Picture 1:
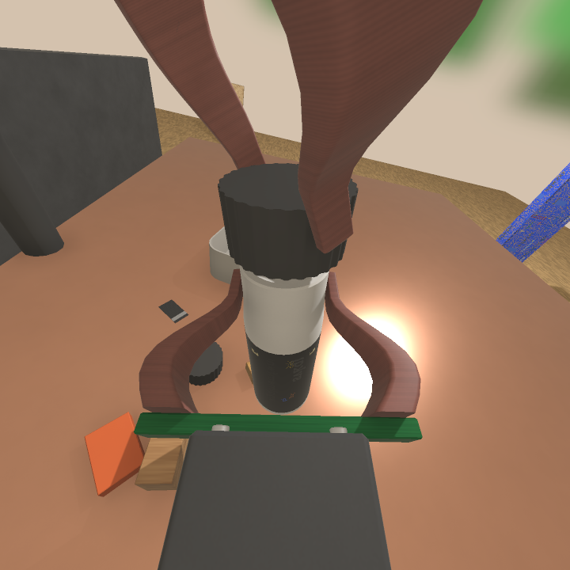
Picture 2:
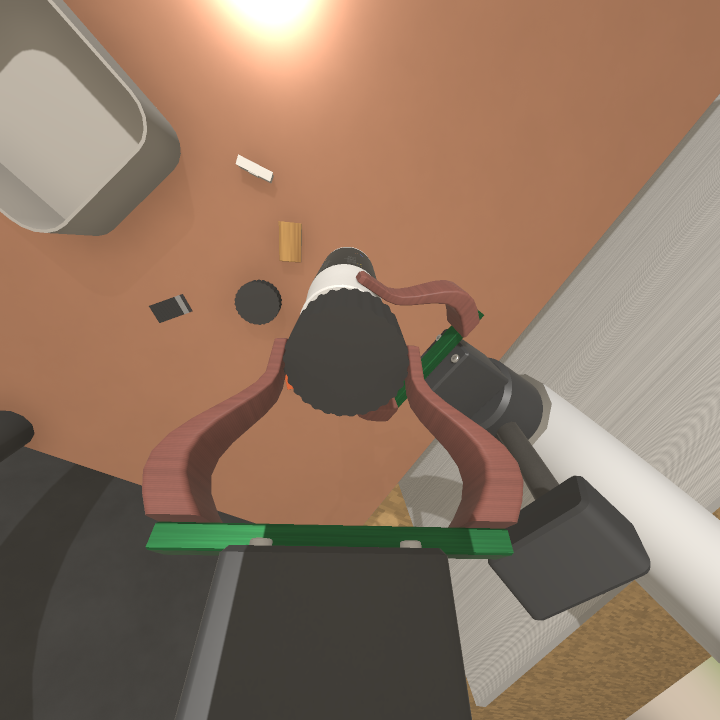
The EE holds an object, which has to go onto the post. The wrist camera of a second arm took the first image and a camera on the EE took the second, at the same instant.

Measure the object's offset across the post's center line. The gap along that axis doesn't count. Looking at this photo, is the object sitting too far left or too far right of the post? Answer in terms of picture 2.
It's sitting too far right.
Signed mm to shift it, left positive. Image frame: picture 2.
3.4 mm
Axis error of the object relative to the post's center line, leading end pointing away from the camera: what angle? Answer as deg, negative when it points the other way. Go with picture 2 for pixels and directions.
0
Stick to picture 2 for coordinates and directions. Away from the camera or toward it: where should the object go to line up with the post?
Toward it
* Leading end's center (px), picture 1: [286, 243]
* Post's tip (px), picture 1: [284, 259]
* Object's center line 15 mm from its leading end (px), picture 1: [287, 209]
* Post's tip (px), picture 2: [341, 328]
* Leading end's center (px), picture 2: [348, 340]
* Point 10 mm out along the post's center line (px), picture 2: [340, 336]
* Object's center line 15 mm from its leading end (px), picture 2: [347, 354]
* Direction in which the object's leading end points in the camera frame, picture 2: [-0.03, -0.46, 0.89]
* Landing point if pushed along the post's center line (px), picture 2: [348, 331]
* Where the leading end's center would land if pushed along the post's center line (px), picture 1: [286, 263]
